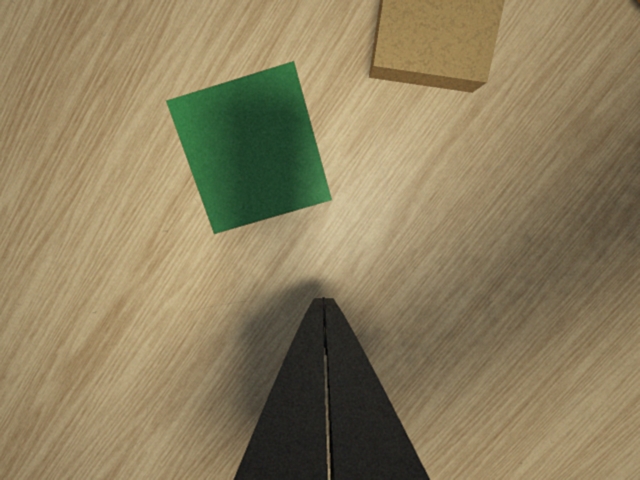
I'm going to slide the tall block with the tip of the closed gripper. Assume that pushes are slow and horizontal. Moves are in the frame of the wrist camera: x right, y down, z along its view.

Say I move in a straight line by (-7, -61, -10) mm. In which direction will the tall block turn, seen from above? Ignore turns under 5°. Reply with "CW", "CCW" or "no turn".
CCW
